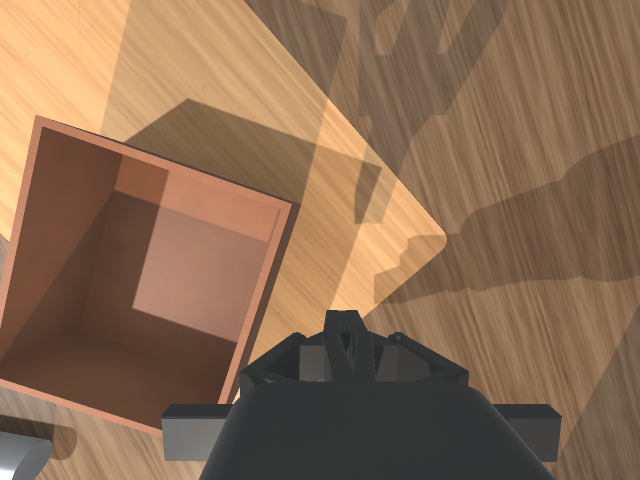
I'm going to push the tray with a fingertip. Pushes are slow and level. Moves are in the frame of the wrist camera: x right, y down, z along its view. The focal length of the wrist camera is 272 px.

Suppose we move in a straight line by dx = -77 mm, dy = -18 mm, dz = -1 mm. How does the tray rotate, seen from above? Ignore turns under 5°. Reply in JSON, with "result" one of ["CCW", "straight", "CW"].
{"result": "straight"}

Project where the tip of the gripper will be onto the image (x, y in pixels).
(206, 296)

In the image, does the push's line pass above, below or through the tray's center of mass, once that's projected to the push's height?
Through it
